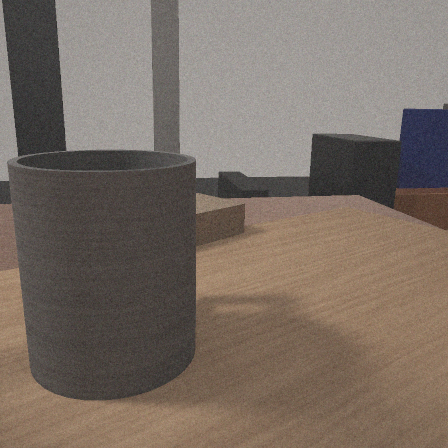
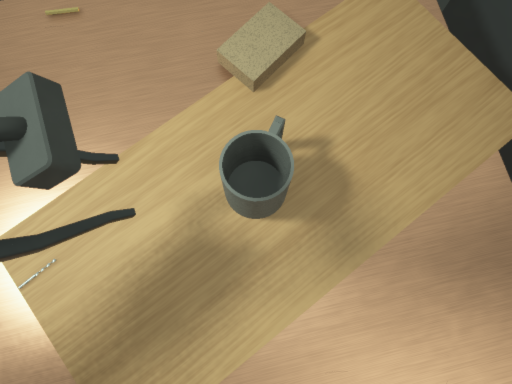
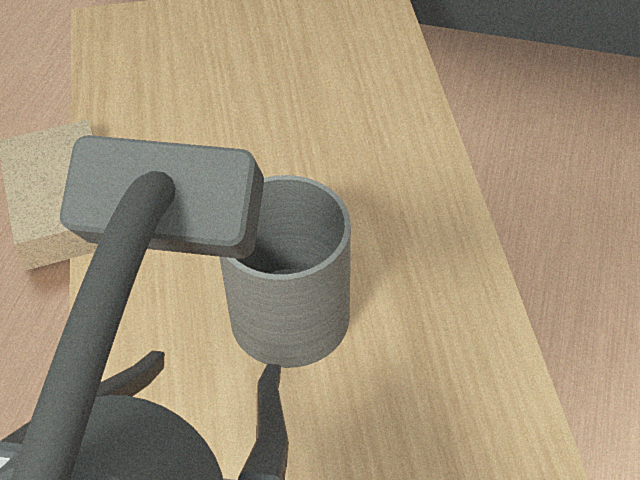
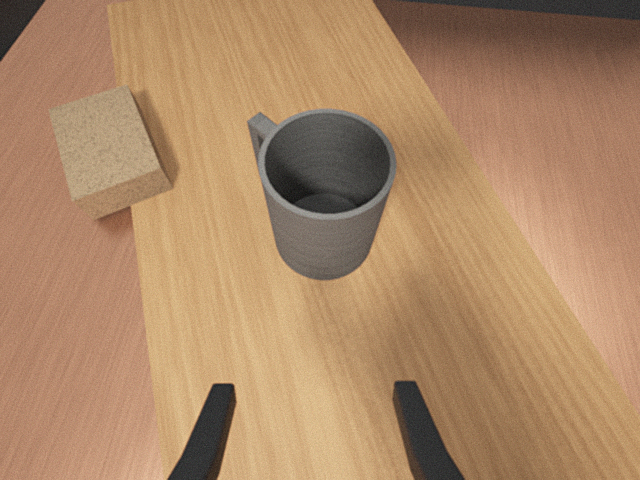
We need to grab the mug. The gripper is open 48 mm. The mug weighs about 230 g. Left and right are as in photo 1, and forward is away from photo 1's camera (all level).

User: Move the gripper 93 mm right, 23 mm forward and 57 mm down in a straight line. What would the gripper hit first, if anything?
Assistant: The mug
